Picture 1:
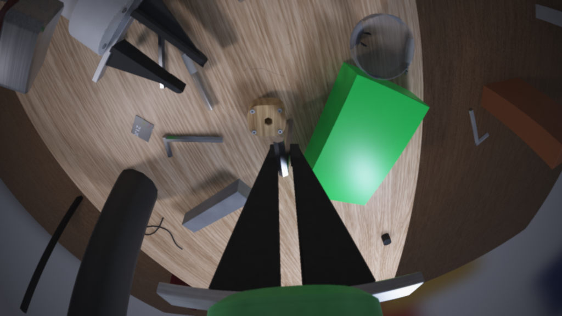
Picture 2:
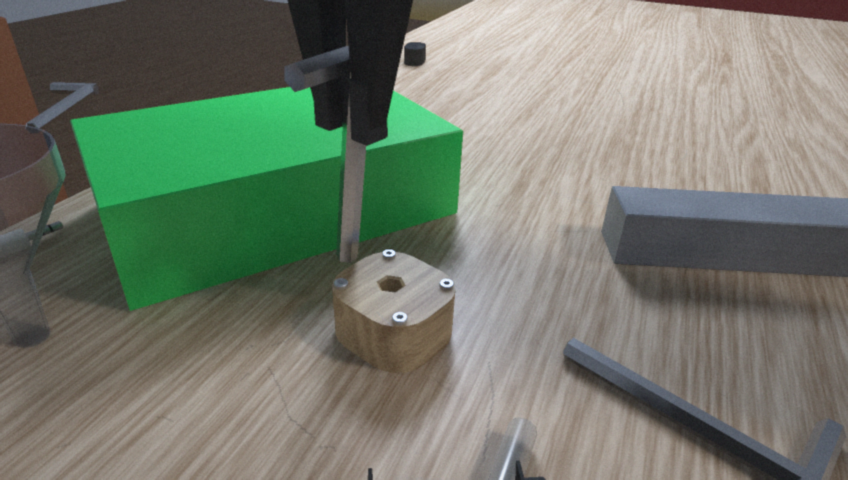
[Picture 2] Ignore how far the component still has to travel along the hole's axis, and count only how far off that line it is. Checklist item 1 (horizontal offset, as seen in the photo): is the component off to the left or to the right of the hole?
Left
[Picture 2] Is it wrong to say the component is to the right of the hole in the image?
Yes
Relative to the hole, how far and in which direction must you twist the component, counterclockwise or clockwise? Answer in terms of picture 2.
Twist it 6° clockwise.
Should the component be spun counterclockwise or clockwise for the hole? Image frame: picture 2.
Clockwise
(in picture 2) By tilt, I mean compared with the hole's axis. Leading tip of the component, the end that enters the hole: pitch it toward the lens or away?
Toward the lens
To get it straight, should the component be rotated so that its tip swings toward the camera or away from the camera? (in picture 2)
Toward the camera
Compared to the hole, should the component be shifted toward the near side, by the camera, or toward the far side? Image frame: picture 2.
Toward the near side, 15.4 mm.
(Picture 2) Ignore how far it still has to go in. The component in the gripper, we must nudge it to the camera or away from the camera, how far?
To the camera, 15.4 mm.
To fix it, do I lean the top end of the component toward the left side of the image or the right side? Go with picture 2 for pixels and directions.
Left side
